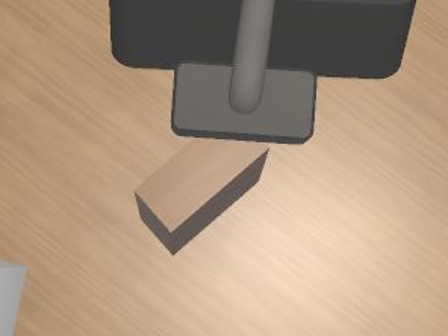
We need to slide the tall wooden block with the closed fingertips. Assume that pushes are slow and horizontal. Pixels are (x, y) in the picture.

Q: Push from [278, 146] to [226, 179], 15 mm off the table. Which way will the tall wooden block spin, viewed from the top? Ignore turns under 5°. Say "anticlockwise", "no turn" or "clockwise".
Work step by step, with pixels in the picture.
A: In the picture, it goes mostly left.
The center of mass is at [200, 185]. Projected to the push's height, it's at [200, 196].
The push's line passes through the center of mass.
Pushing left, through the center of mass, slides it with almost no turn.
Answer: no turn
